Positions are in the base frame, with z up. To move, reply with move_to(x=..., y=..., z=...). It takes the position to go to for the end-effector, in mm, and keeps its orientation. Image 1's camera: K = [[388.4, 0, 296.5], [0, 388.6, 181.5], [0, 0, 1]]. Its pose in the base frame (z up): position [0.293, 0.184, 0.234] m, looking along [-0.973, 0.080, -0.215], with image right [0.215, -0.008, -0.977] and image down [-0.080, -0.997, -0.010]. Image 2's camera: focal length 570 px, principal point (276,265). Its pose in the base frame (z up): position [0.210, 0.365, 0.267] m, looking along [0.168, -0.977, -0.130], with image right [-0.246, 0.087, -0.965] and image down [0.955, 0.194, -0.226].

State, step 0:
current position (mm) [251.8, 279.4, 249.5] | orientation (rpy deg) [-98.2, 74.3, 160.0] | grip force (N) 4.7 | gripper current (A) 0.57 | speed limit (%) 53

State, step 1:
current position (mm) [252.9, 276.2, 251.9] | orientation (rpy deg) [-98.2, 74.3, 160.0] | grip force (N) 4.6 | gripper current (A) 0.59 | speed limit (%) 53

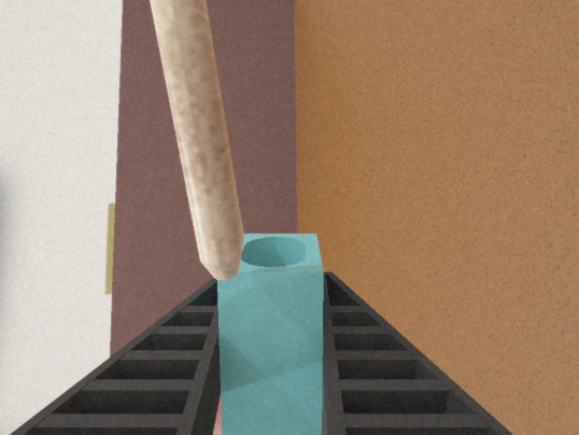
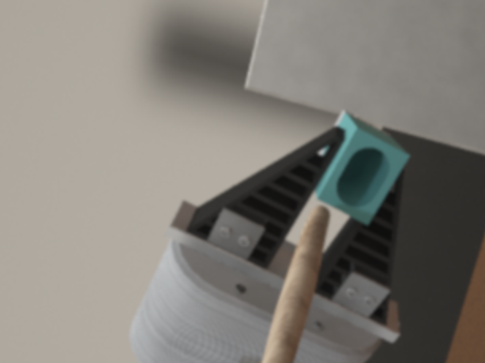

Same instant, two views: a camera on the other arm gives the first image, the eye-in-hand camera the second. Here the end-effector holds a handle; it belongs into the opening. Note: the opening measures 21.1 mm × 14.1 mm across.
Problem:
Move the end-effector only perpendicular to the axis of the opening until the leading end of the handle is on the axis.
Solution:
move_to(x=236.2, y=280.3, z=241.0)

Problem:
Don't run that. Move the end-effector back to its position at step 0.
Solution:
move_to(x=251.8, y=279.4, z=249.5)
